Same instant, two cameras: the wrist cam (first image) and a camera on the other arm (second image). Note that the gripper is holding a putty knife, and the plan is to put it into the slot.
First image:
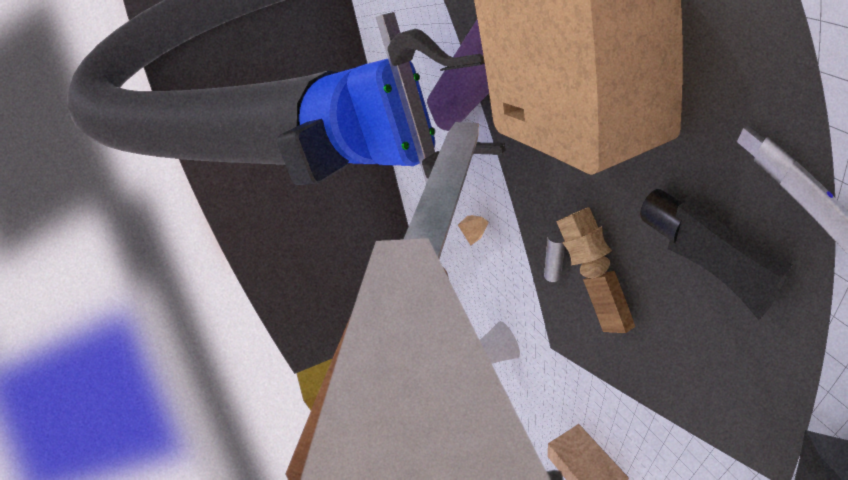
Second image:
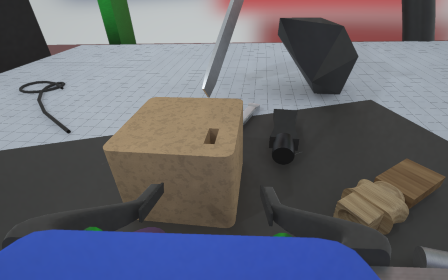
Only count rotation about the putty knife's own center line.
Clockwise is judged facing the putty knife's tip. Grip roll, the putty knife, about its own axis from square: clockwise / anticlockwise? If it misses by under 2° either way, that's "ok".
clockwise
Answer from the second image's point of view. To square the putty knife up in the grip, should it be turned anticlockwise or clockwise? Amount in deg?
anticlockwise, 5°
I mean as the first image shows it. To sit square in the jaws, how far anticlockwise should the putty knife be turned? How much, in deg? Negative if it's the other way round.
-5
